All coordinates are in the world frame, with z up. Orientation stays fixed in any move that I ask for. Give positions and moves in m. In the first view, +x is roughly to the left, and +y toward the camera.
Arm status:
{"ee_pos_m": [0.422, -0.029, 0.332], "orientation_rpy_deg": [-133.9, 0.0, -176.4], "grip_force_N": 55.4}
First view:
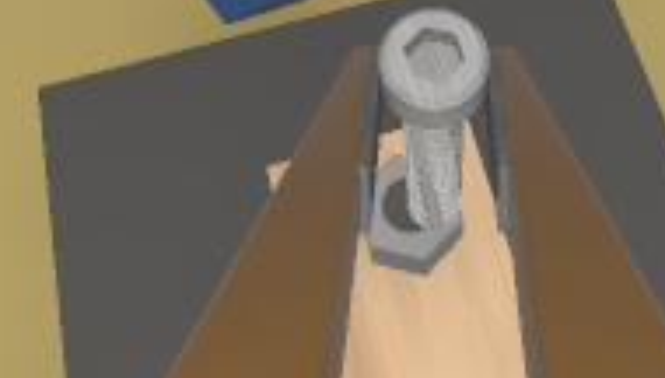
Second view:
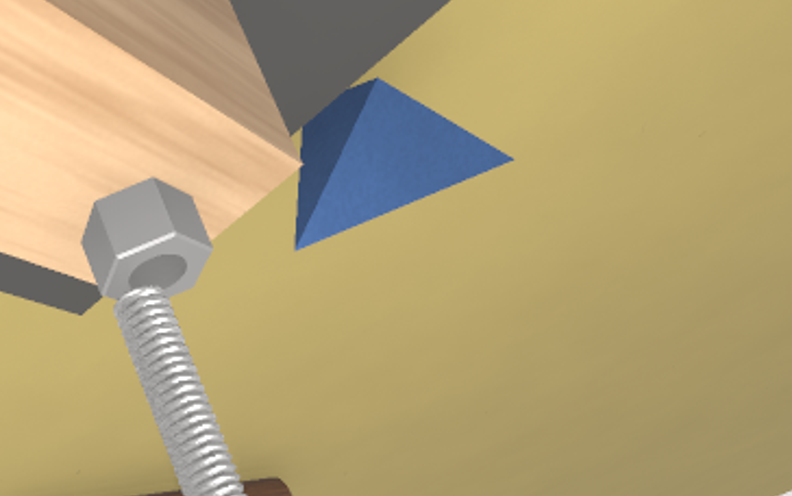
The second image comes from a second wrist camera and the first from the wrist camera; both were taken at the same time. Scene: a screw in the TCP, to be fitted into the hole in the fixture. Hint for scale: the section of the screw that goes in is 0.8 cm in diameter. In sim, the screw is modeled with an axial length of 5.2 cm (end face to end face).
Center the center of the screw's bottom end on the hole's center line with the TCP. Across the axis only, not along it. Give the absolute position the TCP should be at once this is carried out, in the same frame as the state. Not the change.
[0.426, -0.029, 0.332]
